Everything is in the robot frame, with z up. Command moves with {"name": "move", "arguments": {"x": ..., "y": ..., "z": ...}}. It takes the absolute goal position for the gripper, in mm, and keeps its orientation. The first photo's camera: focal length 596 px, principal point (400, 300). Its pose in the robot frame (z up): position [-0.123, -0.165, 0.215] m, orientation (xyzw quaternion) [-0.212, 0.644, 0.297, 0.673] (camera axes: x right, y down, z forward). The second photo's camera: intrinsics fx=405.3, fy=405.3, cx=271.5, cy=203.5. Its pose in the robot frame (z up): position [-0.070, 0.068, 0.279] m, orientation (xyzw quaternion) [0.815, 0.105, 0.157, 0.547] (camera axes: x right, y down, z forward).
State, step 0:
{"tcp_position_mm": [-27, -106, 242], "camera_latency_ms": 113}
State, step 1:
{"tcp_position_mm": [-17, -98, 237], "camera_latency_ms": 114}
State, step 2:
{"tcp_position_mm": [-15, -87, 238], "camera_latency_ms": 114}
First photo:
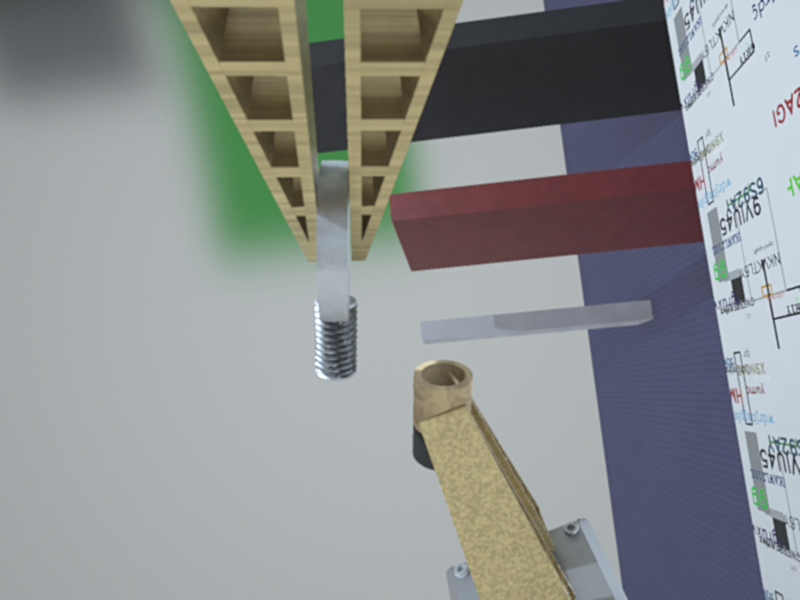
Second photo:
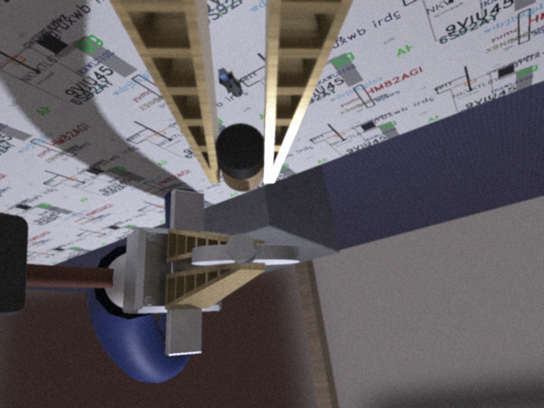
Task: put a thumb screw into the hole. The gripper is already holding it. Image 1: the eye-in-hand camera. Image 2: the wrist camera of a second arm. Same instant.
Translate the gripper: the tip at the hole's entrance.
{"name": "move", "arguments": {"x": -13, "y": -81, "z": 213}}

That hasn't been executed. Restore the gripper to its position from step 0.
{"name": "move", "arguments": {"x": -27, "y": -106, "z": 242}}
